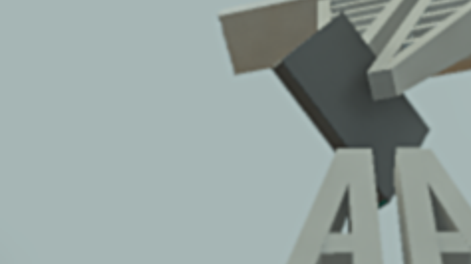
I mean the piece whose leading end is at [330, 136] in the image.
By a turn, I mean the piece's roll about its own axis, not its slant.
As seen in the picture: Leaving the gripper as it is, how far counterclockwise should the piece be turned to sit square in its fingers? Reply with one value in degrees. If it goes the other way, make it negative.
-24
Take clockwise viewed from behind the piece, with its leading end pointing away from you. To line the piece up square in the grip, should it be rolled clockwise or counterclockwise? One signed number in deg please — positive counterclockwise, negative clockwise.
24
